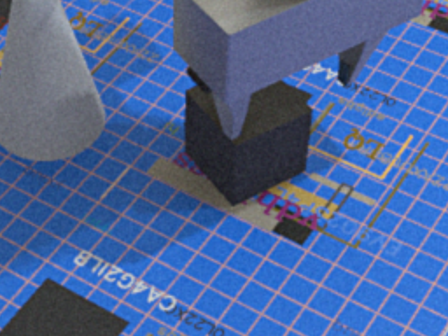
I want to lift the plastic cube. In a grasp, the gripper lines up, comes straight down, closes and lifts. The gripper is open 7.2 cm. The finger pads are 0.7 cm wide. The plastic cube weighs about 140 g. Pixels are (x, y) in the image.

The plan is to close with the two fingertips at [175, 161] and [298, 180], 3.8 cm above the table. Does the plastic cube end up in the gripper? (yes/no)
no
